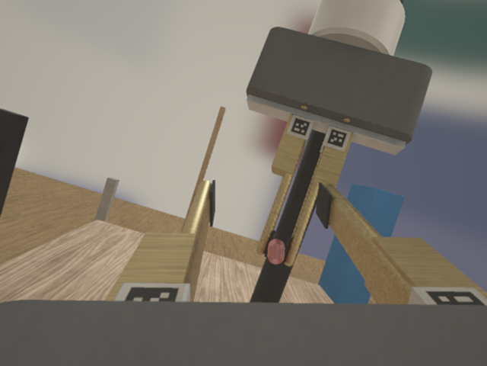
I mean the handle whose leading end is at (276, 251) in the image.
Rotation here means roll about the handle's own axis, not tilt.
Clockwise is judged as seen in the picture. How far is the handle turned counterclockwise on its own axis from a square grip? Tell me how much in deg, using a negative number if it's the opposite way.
17
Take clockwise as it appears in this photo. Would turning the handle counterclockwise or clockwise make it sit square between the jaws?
Clockwise
